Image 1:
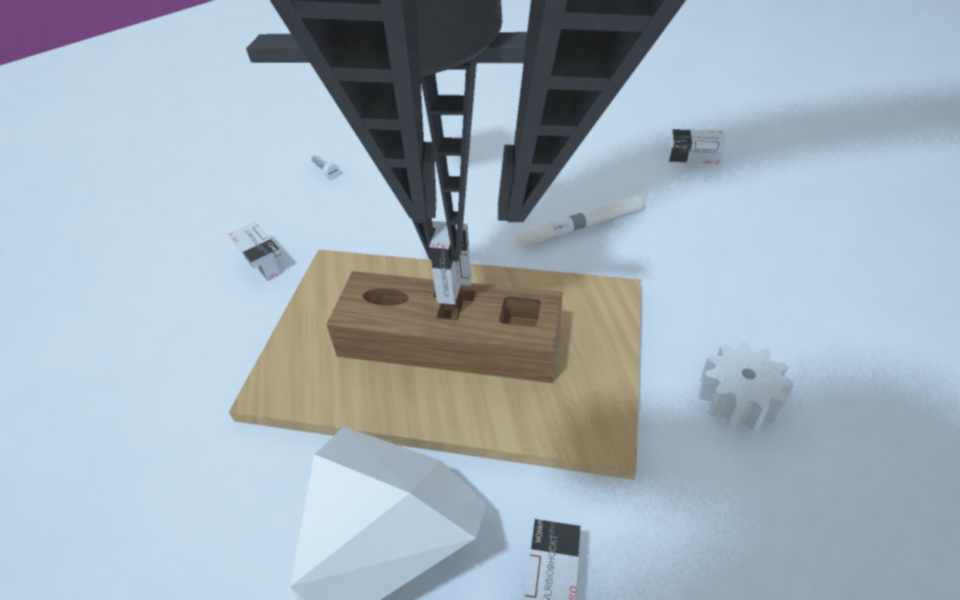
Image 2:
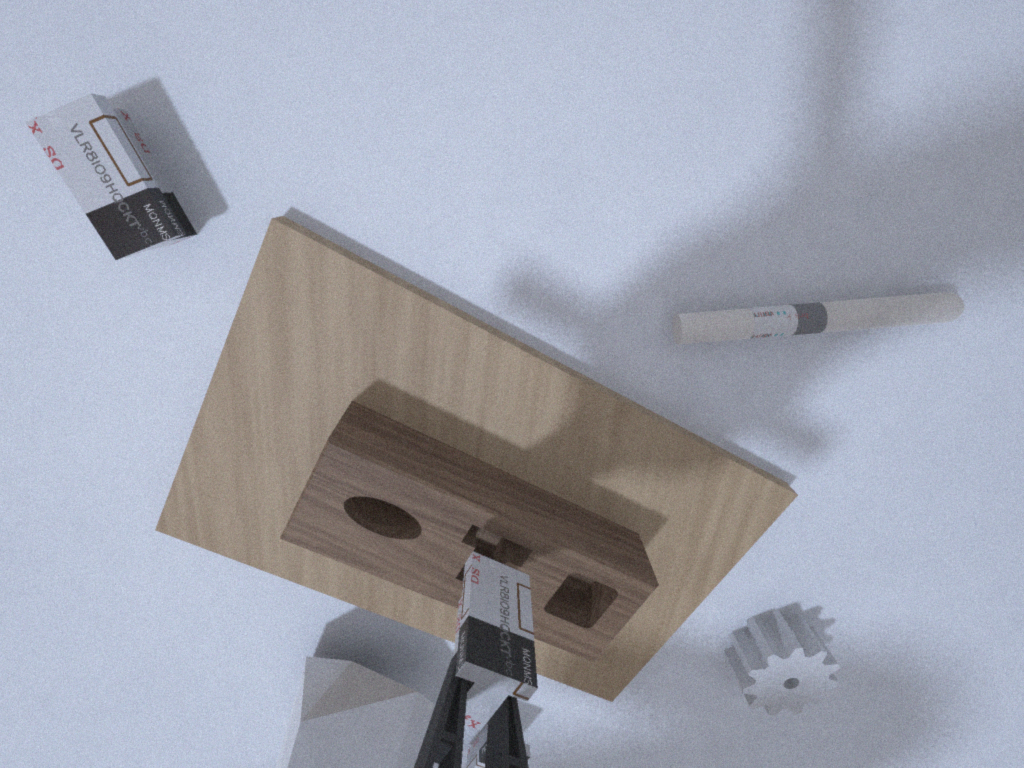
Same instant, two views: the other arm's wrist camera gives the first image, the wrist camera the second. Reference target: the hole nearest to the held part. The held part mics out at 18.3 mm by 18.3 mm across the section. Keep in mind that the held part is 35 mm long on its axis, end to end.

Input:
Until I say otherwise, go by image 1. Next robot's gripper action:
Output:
It's lined up and straight, so push it straight in.
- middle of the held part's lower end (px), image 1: (450, 290)
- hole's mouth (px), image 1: (451, 303)
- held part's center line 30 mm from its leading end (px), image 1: (444, 243)
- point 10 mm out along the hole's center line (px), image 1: (449, 289)
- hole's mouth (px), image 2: (486, 561)
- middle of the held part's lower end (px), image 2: (486, 585)
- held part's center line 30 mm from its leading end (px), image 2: (483, 680)
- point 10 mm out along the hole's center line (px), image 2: (486, 586)
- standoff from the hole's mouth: 9.7 mm
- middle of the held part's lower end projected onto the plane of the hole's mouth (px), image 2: (486, 561)
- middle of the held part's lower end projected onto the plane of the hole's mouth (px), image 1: (451, 303)
